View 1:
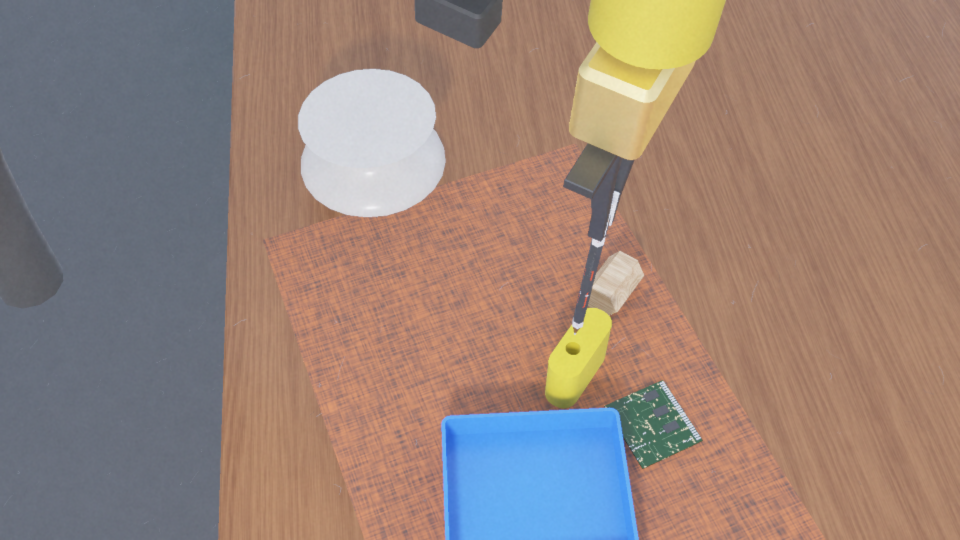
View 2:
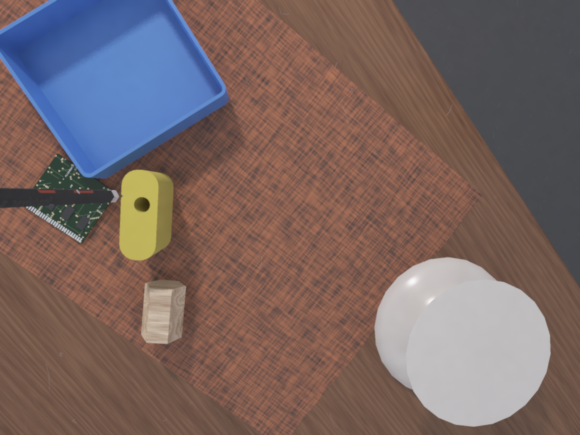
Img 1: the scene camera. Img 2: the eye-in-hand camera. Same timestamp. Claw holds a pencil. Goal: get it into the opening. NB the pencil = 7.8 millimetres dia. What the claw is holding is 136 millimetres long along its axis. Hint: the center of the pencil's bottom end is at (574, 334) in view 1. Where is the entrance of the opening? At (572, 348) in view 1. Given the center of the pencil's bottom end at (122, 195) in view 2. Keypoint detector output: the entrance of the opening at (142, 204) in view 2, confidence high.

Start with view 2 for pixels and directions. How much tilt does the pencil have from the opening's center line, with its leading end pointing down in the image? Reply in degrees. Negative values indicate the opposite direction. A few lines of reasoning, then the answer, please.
Leading end at (122, 195)
50 mm back along its center line: (79, 196)
If it were straight, that would be at (85, 197)
The difference has a component of 1.9 px up in the image
At about 2.07 px/mm, that's 1.9 / 2.07 = 0.9 mm
Its rear end leans asin(0.9 / 50) = 1° that way, so its leading end points down in the image
So: +1

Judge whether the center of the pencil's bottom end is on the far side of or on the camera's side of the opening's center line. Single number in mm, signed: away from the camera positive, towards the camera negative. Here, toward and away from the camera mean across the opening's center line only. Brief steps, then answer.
View 2: leading end at (122, 195), opening at (142, 204)
View 1: leading end at (574, 334), opening at (572, 348)
Let g be the gap along the axis, d the offset away from view 2's camera, and s the offset downward in view 2
s ≈ -7.0 mm
In view 2 it looks 10.1 mm out along the axis: 0.3 g + 0.95 d + 0.04 s = 10.1
In view 1 it looks 9.8 mm out along the axis: 0.52 g - 0.19 d + 0.83 s = 9.8
Solving: g = 30.5 mm, d = 1.3 mm
So: +1.3

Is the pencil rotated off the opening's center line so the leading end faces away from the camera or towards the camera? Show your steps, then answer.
Leading end at (122, 195)
50 mm back along its center line: (79, 196)
If it were straight, that would be at (85, 197)
The difference has a component of 5.5 px away from the camera
At about 2.14 px/mm, that's 5.5 / 2.14 = 2.6 mm
Its rear end leans asin(2.6 / 50) = 3° that way, so its leading end points towards the camera
So: towards

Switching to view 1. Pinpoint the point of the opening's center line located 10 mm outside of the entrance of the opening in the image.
(574, 341)

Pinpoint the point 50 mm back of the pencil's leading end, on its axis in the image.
(584, 296)

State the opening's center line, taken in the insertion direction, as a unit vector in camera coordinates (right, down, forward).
[0.00, 0.58, 0.82]

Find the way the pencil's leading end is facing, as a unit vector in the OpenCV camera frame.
[-0.04, 0.55, 0.84]

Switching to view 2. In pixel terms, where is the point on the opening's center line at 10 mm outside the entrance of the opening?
(137, 205)

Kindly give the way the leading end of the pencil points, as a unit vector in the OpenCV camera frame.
[-0.03, -0.06, 1.00]

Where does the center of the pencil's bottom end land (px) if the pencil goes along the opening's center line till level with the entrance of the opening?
(138, 195)

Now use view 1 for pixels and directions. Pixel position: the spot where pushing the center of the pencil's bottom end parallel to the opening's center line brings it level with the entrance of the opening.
(571, 357)
